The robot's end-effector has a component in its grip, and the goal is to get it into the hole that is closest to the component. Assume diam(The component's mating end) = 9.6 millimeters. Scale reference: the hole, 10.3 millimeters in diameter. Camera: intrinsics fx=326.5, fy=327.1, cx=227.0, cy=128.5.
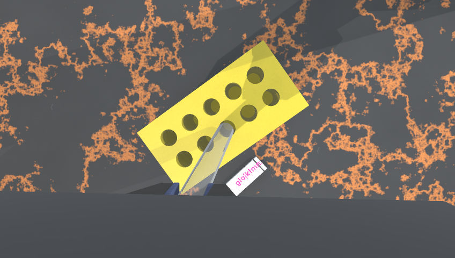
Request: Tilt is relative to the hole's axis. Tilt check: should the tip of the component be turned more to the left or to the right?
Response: left
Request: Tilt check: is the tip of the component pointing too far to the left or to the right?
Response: right
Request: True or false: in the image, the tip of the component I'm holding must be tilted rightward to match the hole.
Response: False
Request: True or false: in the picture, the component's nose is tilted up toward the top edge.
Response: True
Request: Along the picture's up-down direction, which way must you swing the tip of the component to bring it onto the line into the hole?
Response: Downward
